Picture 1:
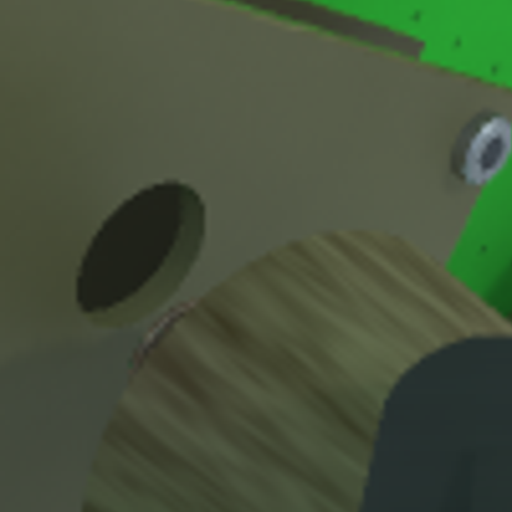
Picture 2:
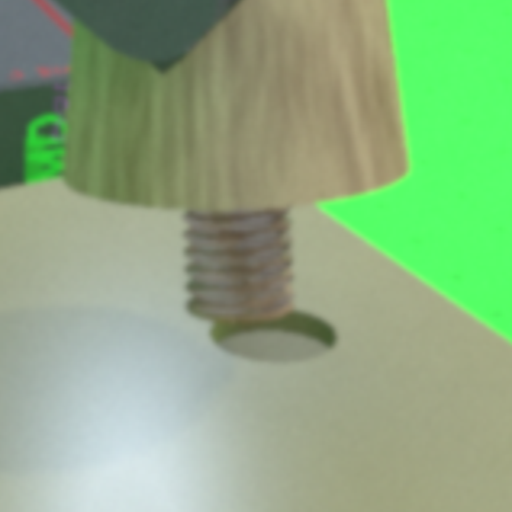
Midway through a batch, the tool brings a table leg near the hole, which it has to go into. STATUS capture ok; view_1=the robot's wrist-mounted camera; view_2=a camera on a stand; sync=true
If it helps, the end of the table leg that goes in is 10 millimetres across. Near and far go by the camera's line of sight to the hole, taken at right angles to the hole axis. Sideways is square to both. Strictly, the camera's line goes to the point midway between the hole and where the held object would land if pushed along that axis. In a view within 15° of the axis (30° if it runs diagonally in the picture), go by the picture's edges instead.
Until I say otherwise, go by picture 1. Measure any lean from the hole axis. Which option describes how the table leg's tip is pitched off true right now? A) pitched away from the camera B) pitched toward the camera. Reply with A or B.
A
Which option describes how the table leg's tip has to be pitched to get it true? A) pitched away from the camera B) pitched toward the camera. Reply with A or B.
B
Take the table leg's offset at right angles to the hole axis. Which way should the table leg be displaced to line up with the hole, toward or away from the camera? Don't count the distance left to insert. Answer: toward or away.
toward
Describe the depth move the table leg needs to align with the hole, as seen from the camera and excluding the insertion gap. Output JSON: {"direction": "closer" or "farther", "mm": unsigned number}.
{"direction": "closer", "mm": 4.7}
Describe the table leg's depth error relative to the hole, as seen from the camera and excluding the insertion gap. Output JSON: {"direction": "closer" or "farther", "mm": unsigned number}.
{"direction": "farther", "mm": 4.7}
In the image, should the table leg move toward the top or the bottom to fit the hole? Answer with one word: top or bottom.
top
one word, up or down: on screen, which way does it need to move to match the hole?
up
